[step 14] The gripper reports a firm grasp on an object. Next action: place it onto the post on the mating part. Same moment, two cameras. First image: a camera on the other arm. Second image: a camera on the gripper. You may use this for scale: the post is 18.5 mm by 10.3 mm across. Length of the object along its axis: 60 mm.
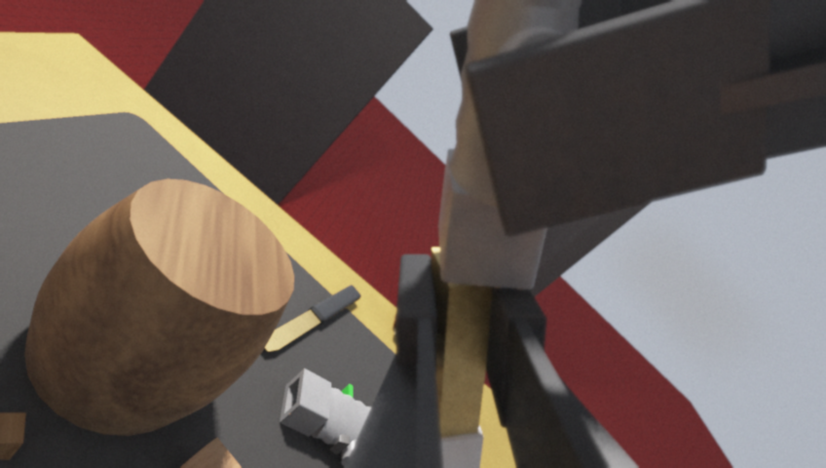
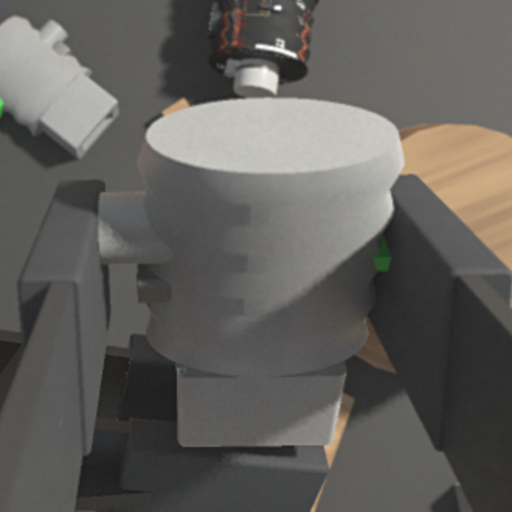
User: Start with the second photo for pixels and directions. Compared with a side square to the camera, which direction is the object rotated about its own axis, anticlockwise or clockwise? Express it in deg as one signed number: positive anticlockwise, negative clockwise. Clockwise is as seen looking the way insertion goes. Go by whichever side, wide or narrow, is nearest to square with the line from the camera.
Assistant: 9.1
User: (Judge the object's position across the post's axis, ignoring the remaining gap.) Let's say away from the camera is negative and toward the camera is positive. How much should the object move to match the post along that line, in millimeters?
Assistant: -4.3 mm
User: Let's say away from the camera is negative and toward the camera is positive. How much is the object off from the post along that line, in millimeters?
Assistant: +4.3 mm
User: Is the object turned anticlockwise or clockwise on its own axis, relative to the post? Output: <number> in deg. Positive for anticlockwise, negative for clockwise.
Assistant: -11.2
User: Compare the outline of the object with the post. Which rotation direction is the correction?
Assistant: Counterclockwise
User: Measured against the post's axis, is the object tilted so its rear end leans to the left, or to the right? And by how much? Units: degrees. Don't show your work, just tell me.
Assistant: 1.1° left
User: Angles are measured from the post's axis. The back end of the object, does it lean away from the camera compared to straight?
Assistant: No
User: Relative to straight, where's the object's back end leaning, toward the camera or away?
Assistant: It's leaning toward the camera.
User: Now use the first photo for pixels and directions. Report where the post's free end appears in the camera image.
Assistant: (461, 264)
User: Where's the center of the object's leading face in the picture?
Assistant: (481, 253)
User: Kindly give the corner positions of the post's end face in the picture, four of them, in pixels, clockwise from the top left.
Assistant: (431, 247), (471, 245), (495, 283), (449, 287)
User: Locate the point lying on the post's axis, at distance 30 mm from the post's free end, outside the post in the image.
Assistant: (471, 137)
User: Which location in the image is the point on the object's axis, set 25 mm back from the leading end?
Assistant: (499, 146)
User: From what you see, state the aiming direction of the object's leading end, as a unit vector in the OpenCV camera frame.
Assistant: [-0.08, 0.89, 0.46]
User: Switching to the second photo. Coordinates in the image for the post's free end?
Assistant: (260, 397)
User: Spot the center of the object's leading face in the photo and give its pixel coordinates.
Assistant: (251, 399)
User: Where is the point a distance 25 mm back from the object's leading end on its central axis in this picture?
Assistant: (258, 307)
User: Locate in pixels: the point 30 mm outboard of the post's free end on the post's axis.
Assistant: (274, 281)
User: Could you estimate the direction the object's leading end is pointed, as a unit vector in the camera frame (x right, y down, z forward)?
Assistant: [0.02, 0.80, 0.60]
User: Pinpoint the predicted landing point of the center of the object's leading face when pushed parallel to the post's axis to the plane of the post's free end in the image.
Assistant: (249, 414)
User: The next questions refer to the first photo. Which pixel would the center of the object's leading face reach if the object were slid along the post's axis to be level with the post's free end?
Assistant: (479, 270)
